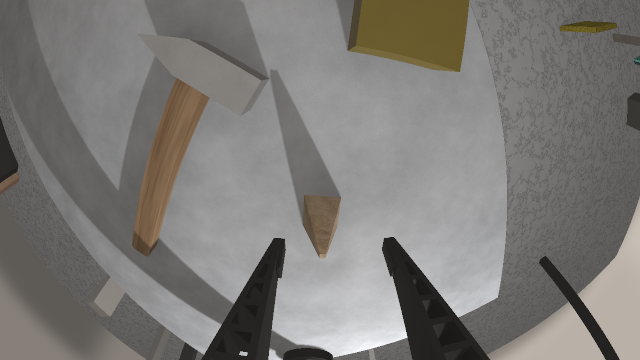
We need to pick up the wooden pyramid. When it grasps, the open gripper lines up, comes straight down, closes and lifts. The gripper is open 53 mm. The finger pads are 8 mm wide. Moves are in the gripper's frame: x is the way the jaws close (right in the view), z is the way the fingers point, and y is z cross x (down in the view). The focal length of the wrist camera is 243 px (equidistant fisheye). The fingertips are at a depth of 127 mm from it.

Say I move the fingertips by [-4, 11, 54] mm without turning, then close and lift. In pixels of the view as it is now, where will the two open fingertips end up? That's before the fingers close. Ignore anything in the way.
[289, 208] and [359, 208]

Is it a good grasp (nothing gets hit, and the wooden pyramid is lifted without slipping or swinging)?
No.
